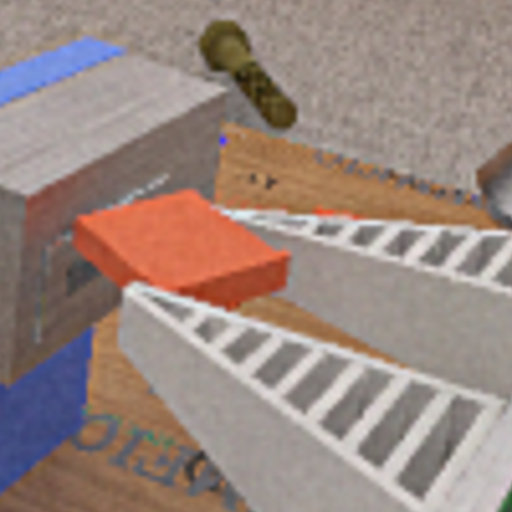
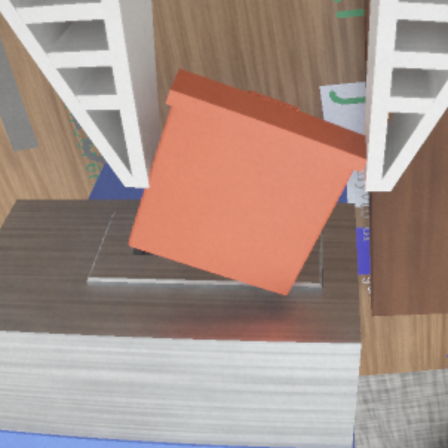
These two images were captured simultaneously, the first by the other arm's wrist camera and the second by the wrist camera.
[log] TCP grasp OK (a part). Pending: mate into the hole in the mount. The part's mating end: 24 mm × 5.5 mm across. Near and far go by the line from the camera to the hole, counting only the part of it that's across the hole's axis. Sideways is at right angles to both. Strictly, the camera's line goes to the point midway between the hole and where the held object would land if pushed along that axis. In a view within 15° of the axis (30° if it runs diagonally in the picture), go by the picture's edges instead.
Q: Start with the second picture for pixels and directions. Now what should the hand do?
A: Tilt the part's rear end 21° left and 5° farther from the camera, pivoting on its leading end. Move the part 10 mm farther from the camera. Then guide it straight in.
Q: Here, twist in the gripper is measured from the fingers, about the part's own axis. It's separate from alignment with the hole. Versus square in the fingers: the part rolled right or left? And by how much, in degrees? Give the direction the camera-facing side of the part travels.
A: 0°
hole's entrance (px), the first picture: [108, 254]
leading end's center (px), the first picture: [133, 217]
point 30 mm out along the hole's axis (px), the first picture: [257, 320]
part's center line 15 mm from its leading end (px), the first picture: [185, 258]
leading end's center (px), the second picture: [210, 260]
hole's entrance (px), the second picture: [208, 245]
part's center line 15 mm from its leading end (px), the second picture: [243, 179]
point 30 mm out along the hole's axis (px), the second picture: [193, 72]
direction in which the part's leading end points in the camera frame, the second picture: [-0.39, 0.70, 0.60]
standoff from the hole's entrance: 5 mm
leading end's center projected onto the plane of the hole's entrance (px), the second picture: [213, 287]
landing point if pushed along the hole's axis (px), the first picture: [108, 206]
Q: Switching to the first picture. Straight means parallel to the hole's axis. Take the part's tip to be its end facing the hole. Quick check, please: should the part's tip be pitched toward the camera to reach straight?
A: Yes
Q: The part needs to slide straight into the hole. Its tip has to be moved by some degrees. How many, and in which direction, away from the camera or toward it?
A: 19 degrees, toward the camera.
